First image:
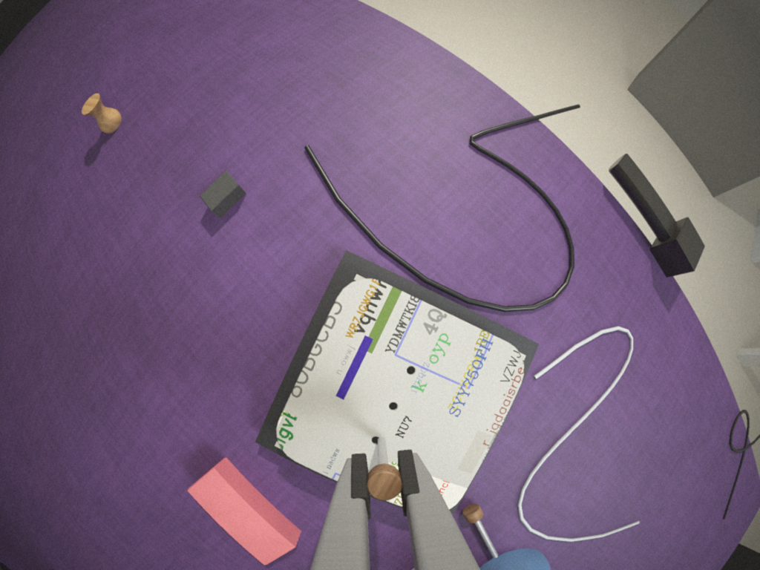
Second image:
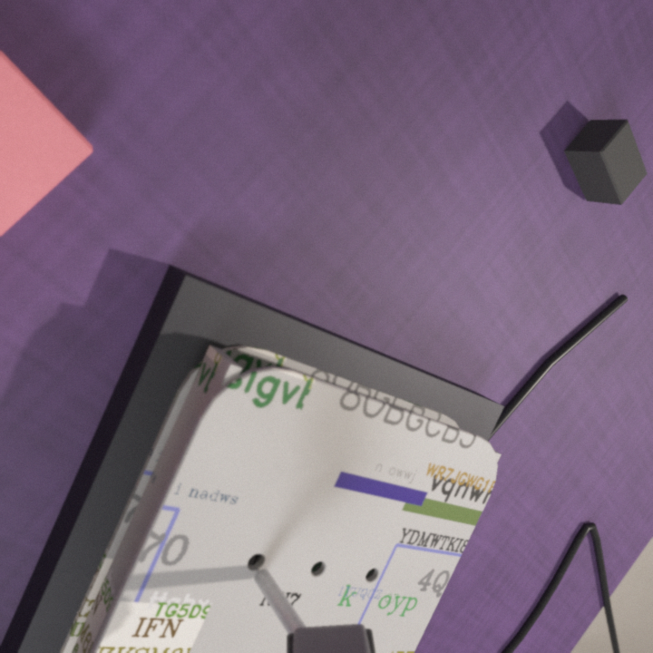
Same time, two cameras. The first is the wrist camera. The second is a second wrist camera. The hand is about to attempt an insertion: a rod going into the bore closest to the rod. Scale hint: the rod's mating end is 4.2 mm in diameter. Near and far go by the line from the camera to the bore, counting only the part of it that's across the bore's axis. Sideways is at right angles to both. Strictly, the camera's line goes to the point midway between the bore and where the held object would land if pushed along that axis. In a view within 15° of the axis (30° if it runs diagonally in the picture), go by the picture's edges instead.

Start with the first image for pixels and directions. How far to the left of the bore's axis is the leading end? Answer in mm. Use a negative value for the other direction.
-3
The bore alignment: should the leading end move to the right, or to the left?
Left
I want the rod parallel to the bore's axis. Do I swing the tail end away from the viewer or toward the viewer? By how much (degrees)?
0 degrees
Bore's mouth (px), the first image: x=375, y=440
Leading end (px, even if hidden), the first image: x=381, y=440
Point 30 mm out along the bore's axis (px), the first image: x=376, y=463
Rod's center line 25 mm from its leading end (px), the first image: x=382, y=458
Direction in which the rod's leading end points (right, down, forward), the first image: [-0.02, 0.13, 0.99]
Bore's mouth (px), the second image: x=256, y=562
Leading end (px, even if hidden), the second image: x=261, y=575
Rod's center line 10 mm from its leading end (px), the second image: x=278, y=601
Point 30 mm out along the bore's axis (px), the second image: x=312, y=648
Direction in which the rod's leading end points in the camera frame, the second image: [-0.50, -0.26, 0.83]
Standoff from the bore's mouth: 2 mm
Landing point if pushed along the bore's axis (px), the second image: x=258, y=571
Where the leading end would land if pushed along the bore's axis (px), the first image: x=381, y=439
